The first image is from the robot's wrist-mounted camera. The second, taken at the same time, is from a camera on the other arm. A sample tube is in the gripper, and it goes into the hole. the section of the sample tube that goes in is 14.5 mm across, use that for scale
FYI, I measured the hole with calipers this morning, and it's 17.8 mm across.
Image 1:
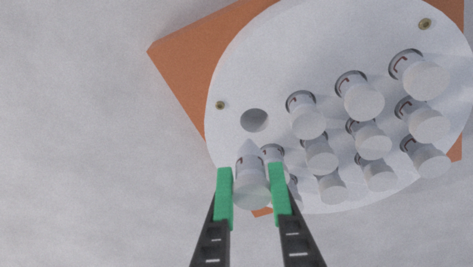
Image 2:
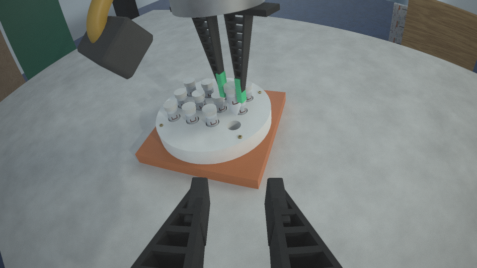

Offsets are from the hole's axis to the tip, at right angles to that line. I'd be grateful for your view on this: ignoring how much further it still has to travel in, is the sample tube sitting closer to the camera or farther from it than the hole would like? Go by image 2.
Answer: closer

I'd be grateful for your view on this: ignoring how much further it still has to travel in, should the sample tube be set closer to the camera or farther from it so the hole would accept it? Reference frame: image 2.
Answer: farther

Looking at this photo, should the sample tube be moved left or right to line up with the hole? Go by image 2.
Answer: It should be moved left.
